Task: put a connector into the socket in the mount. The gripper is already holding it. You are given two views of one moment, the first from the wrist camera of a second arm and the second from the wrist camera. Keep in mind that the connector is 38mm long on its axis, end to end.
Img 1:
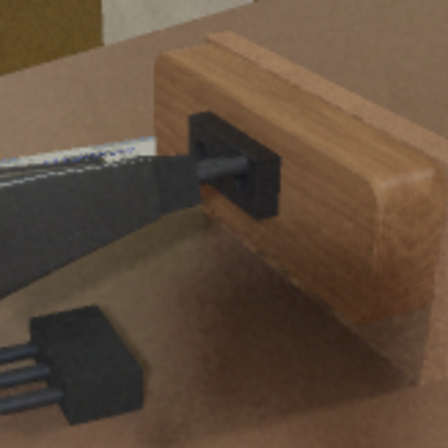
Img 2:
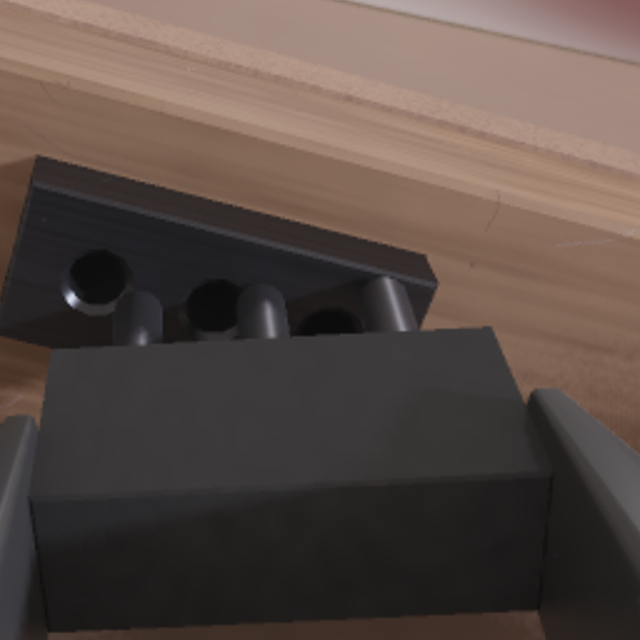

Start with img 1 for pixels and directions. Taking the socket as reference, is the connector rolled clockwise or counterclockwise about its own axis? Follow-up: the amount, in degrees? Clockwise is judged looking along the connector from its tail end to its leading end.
19° counterclockwise
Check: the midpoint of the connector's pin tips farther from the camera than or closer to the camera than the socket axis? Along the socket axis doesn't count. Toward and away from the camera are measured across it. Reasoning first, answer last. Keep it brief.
Img 1: leading end at (225, 164), socket at (220, 165)
Img 2: leading end at (260, 305), socket at (214, 311)
Let g be the gap along the axis, d the offset away from img 1's camera, and s the offset downward in img 1
s ≈ -0.2 mm
In img 1 it looks -1.5 mm out along the axis: 0.9 g + 0.44 d = -1.5
In img 2 it looks 4.5 mm across the axis (right is positive): -1.0 d + 0.04 s = 4.5
Solving: g = 0.5 mm, d = -4.5 mm
Final answer: Closer
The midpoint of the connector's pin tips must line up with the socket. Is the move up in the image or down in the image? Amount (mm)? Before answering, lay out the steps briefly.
Leading end at (225, 164), socket at (220, 165)
Gap along the axis ≈ 0.6 mm
Pushed straight in, it lands at (227, 163)
Its miss has a component of 0.8 px up in the image
Scale that way ≈ 3.6 px/mm
Offset = 0.8 / 3.6 = 0.2 mm
Final answer: 0.2 mm down
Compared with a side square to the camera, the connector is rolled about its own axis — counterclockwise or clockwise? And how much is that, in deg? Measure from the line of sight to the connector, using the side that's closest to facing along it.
7° clockwise
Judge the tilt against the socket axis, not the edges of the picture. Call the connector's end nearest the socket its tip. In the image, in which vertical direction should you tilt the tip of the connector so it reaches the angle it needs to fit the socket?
Down
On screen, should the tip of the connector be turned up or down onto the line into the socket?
down
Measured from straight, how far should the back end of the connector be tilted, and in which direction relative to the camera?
2°, toward the camera
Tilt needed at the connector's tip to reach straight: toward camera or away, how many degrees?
Away, 2°
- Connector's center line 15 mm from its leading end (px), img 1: (177, 176)
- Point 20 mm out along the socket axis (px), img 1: (156, 179)
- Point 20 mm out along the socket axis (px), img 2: (226, 417)
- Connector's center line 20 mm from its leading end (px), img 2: (274, 420)
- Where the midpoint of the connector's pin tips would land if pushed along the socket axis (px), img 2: (259, 302)
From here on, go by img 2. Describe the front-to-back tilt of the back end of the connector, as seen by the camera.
Leaning away from the camera
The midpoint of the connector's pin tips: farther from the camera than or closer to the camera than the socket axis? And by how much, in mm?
0.2 mm closer
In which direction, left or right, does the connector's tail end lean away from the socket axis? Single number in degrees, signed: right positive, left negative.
-2
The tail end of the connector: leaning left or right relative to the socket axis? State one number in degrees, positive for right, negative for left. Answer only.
-2
